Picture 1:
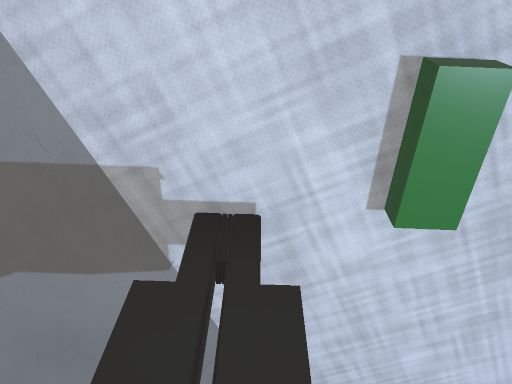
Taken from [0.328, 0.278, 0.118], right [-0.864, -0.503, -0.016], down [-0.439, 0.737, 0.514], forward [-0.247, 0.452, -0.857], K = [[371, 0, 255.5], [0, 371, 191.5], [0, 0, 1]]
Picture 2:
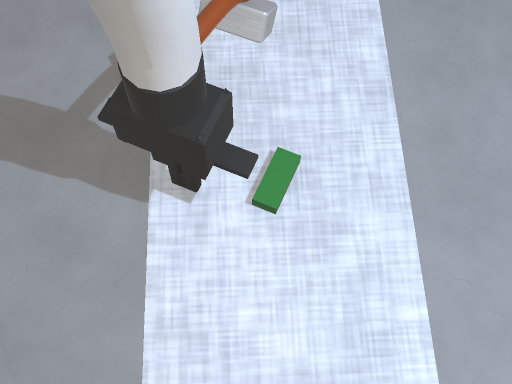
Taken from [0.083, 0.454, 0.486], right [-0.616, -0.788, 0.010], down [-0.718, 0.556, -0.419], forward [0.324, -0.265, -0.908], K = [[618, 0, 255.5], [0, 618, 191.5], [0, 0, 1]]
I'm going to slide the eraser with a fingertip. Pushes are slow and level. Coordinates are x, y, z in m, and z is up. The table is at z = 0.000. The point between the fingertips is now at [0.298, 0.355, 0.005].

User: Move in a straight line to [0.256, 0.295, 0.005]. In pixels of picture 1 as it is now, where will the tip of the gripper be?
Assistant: [425, 148]

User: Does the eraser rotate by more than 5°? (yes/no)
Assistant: no

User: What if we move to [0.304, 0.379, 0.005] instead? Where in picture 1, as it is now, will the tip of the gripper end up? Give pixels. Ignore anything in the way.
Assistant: [186, 259]

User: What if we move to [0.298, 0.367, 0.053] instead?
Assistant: [194, 353]
